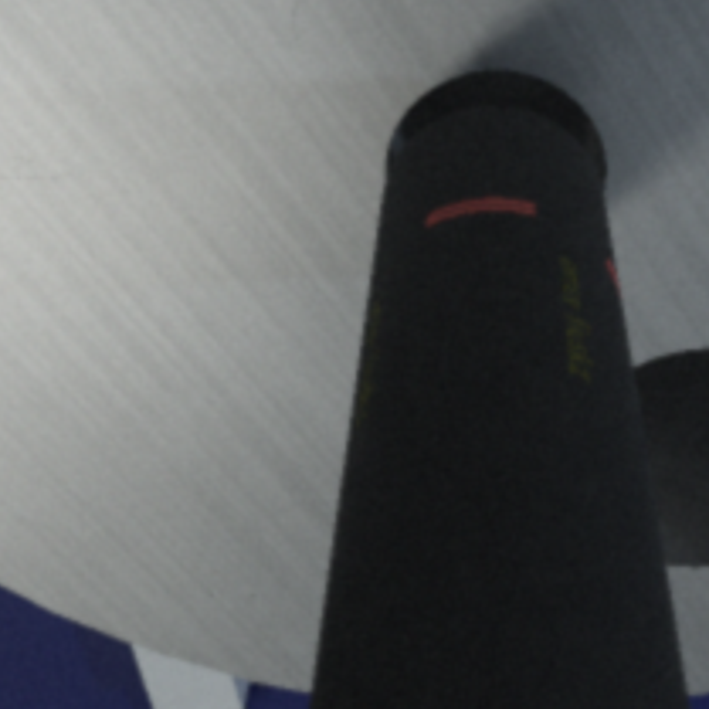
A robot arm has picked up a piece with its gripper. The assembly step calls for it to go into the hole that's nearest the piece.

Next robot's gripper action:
It's lined up and straight, so push it straight in.

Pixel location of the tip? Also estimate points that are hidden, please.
(493, 200)

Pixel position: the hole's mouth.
(495, 174)

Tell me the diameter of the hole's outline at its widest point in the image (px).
222

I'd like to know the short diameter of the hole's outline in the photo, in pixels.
199

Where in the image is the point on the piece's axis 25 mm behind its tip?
(494, 321)

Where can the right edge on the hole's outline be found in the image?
(606, 174)

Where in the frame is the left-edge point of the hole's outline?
(385, 174)

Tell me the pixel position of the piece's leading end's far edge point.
(493, 280)

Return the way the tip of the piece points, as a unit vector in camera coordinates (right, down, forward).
[-0.01, -0.50, 0.86]

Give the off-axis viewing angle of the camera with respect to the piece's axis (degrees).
27

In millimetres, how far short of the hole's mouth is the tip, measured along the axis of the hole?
6.9 mm

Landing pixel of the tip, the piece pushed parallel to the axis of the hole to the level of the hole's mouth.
(493, 173)

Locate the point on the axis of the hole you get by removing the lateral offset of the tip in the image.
(496, 201)

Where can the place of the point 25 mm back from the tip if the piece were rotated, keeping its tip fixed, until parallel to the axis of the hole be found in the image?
(492, 321)
